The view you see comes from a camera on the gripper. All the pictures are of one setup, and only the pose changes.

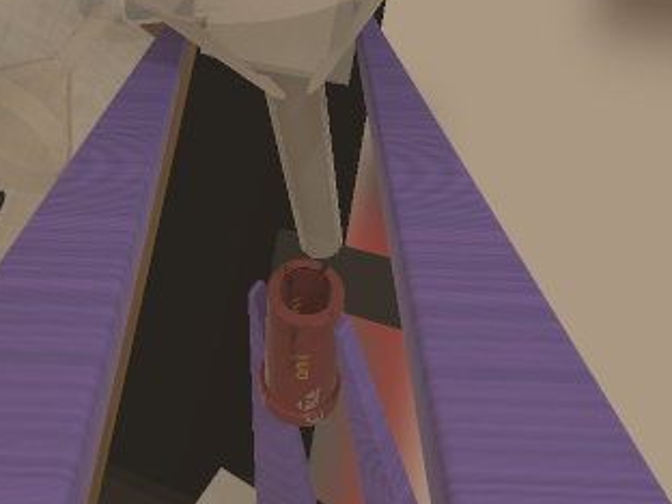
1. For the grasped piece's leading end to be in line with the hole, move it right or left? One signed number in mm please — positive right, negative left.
-3

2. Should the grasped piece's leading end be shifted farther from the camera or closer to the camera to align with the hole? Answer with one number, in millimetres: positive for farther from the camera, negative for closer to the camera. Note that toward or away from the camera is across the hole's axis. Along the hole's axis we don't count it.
3
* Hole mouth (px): (305, 290)

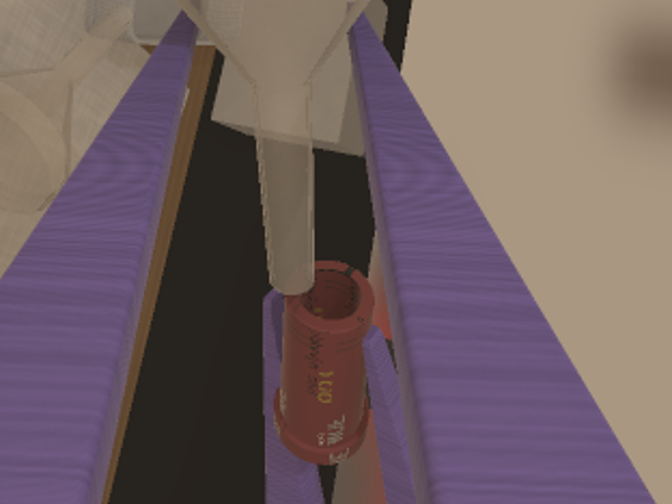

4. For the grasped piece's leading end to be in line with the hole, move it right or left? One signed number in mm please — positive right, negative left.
8

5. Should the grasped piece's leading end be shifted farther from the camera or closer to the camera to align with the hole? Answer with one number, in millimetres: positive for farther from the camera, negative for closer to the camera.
-2
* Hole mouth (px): (329, 293)

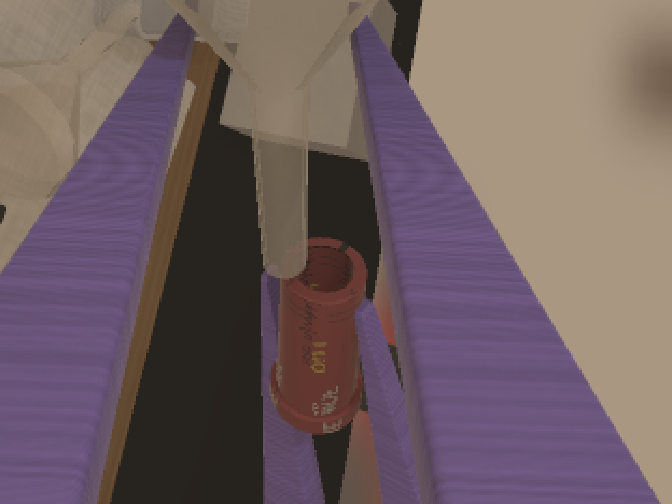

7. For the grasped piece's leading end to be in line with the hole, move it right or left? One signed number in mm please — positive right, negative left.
9

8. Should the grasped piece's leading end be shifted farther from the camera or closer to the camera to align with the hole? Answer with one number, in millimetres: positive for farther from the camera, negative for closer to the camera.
-1
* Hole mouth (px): (323, 267)

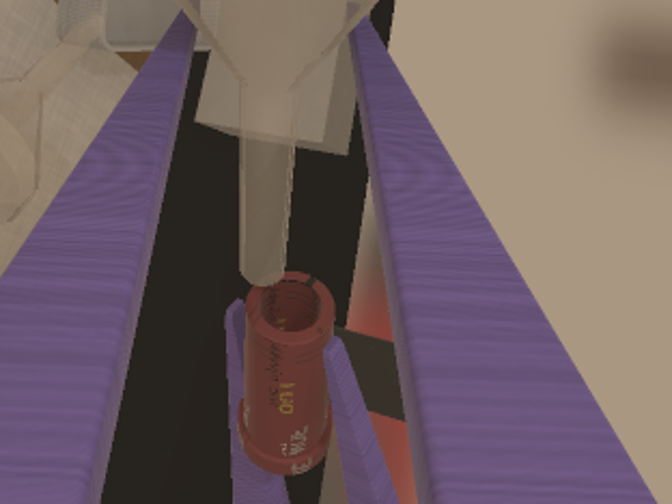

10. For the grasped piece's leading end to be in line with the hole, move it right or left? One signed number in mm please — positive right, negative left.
6

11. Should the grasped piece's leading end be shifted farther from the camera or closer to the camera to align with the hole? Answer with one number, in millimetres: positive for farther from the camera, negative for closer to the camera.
-7
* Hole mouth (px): (290, 304)

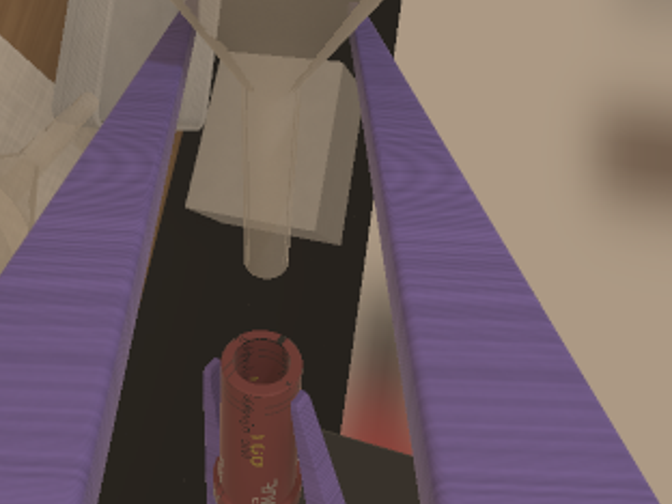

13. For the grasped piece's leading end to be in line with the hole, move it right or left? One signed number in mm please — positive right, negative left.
0

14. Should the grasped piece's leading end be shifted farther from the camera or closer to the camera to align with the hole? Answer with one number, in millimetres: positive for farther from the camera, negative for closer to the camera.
0
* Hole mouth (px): (261, 360)

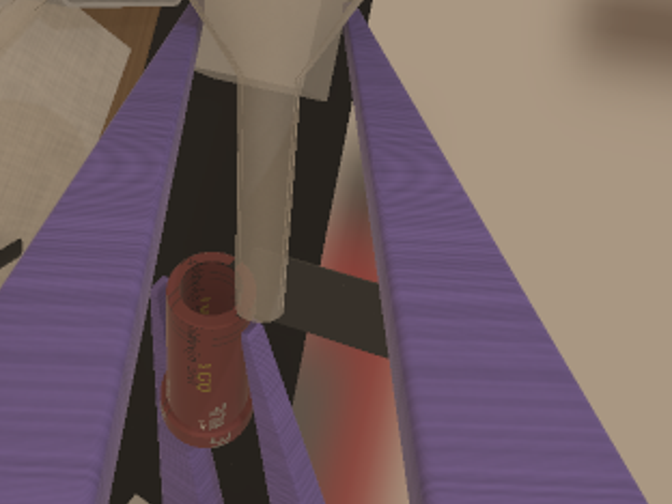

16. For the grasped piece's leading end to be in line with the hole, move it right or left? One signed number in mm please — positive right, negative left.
-10

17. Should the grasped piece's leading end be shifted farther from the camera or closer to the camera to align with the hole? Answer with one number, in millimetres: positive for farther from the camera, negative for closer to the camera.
8
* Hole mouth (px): (211, 287)

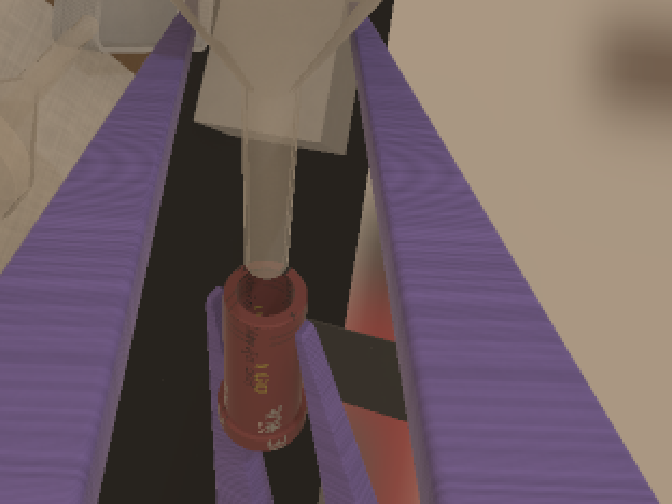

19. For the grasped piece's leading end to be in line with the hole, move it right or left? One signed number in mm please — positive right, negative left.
0

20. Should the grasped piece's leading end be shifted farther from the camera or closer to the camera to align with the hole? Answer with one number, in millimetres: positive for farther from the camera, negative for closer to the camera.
0
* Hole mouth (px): (265, 291)

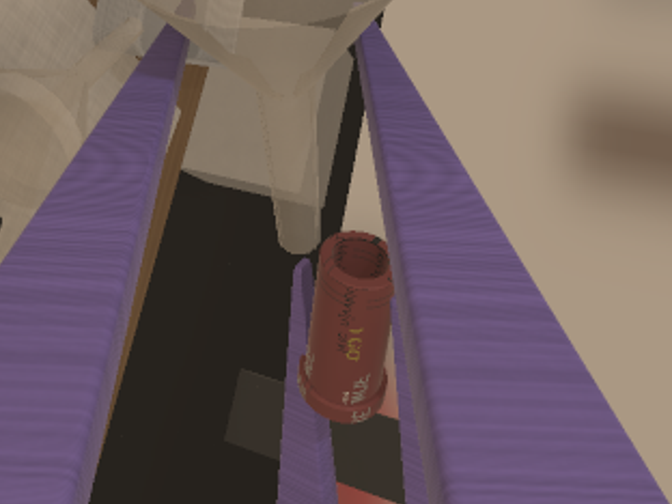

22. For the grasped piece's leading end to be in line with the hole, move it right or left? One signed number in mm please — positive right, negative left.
15
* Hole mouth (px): (360, 257)
